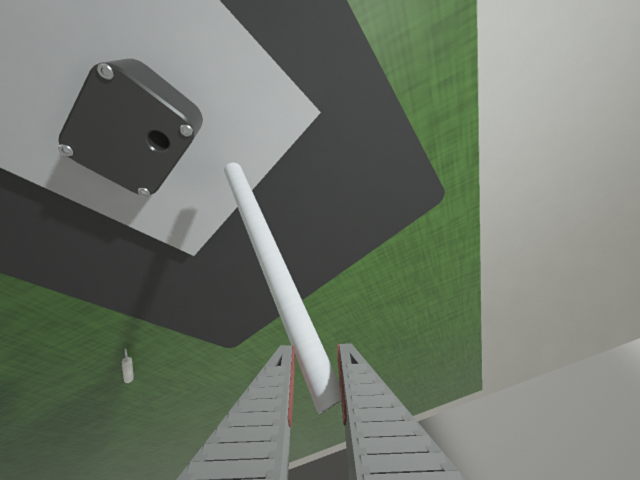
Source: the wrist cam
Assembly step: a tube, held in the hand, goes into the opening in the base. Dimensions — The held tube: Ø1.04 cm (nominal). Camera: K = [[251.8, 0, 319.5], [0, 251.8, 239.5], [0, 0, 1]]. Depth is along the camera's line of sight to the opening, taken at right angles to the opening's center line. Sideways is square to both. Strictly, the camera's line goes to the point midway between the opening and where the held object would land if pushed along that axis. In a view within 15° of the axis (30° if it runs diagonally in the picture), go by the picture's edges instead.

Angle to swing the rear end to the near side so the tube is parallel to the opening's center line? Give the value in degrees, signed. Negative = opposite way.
2
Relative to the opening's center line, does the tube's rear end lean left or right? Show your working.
Tip at (232, 170)
50 mm back along its center line: (256, 226)
If it were straight, that would be at (225, 212)
The difference has a component of 35.8 px right
At about 2.08 px/mm, that's 35.8 / 2.08 = 17.2 mm
Its rear end leans asin(17.2 / 50) = 20° that way, so its tip points left
So: right
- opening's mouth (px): (158, 141)
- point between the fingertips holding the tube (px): (316, 349)
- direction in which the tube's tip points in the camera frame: [-0.43, -0.73, 0.53]
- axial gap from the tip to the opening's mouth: 3.9 mm
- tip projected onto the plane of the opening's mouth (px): (233, 167)
